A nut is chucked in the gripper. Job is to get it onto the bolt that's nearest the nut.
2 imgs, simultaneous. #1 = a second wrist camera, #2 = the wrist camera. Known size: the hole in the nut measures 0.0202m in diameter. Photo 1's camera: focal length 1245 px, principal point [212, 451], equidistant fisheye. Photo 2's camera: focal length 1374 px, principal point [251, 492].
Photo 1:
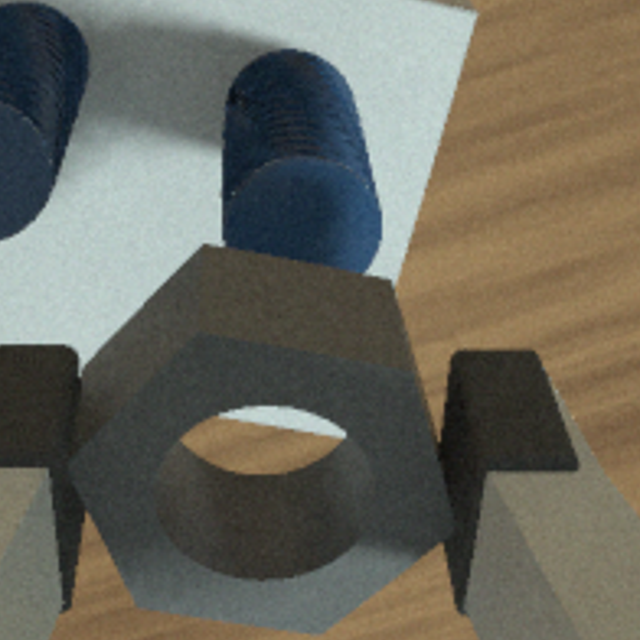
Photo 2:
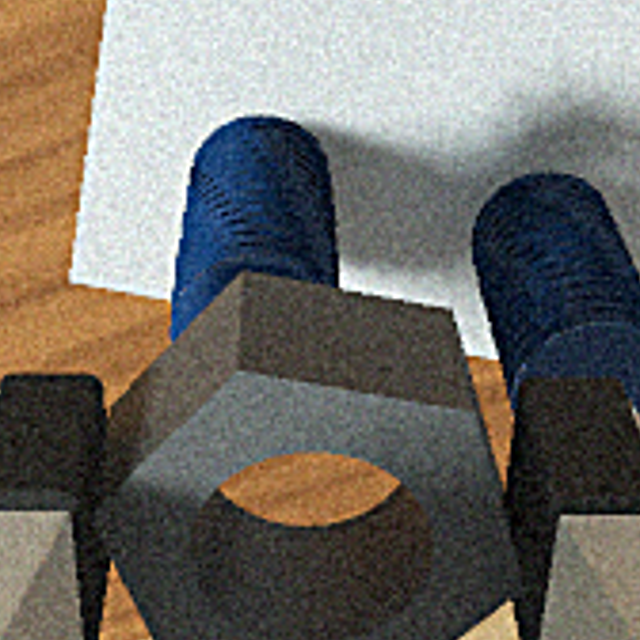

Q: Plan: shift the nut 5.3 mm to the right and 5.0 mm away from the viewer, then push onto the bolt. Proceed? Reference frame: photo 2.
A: No. That move goes the wrong way. Move the nut 5.3 mm to the left and 5.0 mm away from the viewer. Then guide it straight on.
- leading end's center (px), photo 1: [262, 395]
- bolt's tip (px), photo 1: [303, 232]
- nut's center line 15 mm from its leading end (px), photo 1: [264, 485]
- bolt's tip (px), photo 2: [255, 337]
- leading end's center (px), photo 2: [307, 439]
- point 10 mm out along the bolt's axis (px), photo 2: [254, 384]
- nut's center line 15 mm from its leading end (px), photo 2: [310, 538]
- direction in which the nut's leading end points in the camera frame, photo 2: [0.02, -0.59, 0.81]
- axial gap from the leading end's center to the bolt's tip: 28.1 mm
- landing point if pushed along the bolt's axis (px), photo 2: [303, 297]
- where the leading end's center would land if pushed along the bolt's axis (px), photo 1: [258, 269]
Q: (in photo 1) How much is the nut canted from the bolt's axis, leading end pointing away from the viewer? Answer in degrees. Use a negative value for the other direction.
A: 0
